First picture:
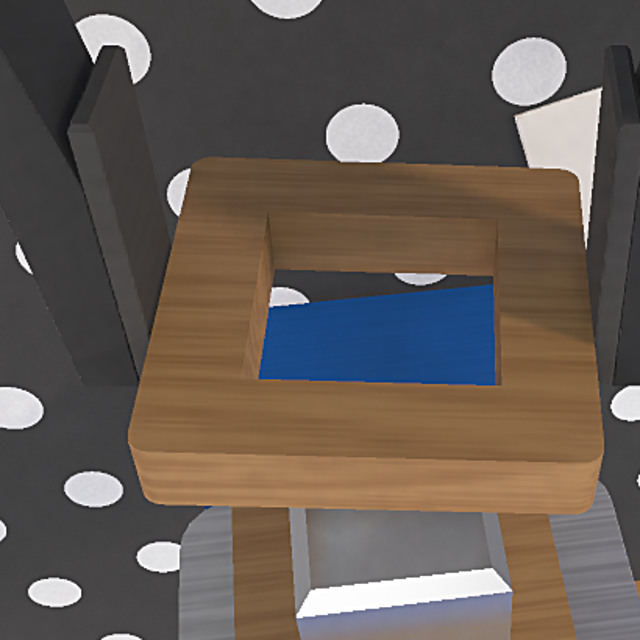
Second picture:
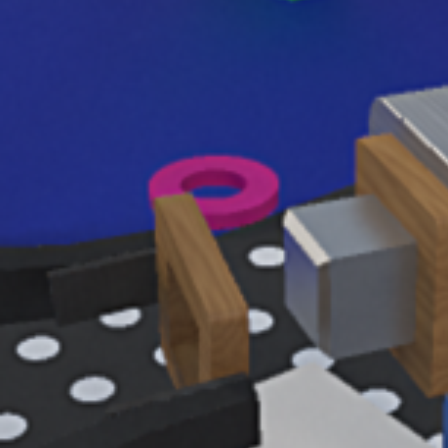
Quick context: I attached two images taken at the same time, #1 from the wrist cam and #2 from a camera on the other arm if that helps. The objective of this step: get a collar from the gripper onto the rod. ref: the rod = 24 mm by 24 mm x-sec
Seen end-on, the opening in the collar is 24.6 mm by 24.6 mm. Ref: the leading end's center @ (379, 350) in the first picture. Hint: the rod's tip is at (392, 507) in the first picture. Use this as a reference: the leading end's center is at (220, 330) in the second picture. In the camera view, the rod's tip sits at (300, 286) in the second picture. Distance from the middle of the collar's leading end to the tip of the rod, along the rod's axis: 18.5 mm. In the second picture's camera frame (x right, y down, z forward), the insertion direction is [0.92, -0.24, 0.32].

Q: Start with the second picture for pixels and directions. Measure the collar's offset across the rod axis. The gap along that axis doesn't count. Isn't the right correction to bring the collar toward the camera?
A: Yes
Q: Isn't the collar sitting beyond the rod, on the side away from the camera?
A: Yes
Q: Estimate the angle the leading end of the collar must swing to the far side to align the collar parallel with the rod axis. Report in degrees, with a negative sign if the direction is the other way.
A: 2.1
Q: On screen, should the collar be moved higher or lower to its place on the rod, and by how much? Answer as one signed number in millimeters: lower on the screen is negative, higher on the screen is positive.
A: +5.8 mm
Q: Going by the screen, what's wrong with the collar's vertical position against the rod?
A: It's low
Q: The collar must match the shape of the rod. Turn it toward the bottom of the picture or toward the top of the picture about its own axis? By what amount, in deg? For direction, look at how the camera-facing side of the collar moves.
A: 8.2° up
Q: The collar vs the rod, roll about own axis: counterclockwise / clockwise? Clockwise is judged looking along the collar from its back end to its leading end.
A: clockwise
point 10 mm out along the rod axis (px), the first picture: (388, 451)
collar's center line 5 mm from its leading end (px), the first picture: (378, 315)
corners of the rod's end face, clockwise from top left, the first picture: (301, 451), (466, 432), (492, 568), (311, 590)
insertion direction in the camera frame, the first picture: [0.00, 0.61, 0.79]
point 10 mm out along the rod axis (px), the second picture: (256, 295)
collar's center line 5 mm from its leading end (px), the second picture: (197, 334)
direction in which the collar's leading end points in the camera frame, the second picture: [0.93, -0.21, 0.29]
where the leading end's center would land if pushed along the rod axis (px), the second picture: (301, 314)
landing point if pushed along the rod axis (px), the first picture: (389, 460)
